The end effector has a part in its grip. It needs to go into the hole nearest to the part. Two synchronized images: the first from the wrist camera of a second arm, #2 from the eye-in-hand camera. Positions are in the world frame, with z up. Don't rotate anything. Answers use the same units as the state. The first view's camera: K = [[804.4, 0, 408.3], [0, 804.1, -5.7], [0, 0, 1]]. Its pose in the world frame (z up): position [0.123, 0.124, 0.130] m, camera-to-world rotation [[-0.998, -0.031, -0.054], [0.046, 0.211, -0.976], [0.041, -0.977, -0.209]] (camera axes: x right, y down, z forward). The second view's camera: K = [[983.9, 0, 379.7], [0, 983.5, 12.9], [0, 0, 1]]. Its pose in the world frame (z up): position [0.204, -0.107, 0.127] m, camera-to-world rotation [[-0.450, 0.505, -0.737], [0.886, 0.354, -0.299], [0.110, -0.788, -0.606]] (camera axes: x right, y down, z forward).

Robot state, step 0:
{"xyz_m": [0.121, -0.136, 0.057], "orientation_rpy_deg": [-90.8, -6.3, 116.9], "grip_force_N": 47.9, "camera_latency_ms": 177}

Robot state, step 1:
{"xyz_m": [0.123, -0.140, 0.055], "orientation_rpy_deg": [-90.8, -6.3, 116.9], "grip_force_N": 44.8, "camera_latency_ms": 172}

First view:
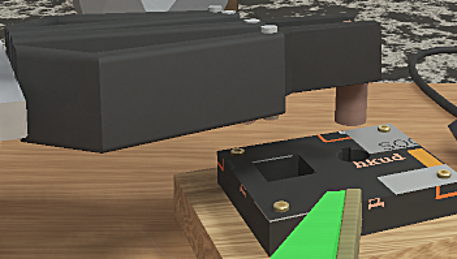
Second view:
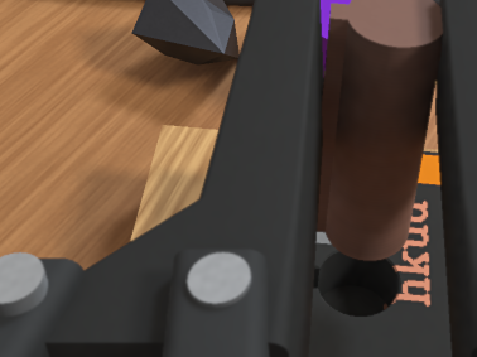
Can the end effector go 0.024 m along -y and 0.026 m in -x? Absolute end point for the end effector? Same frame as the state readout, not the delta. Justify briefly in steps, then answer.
Now at [0.123, -0.140, 0.055]
Move by [-0.026, -0.024, 0.000]
x: 0.123 - 0.026 = 0.097
y: -0.140 - 0.024 = -0.164
z: 0.055 + 0.000 = 0.055
=> [0.097, -0.164, 0.055]
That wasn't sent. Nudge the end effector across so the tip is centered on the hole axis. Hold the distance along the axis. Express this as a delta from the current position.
[-0.001, -0.001, 0.000]
